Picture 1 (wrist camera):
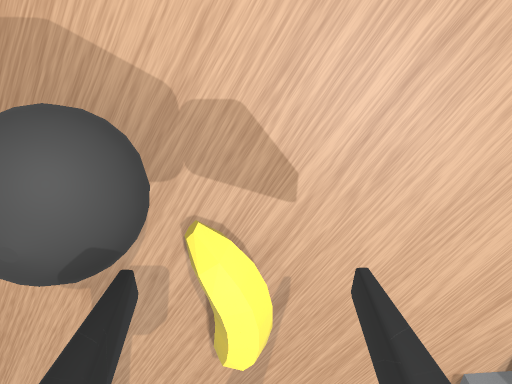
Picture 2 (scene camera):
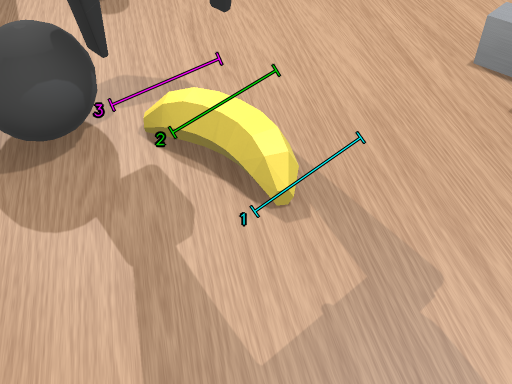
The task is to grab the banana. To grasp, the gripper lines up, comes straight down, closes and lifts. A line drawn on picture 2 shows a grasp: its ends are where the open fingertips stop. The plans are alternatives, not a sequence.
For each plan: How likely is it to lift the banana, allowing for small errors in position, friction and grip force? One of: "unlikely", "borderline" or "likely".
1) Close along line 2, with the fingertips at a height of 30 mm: unlikely
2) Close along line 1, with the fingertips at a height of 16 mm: unlikely
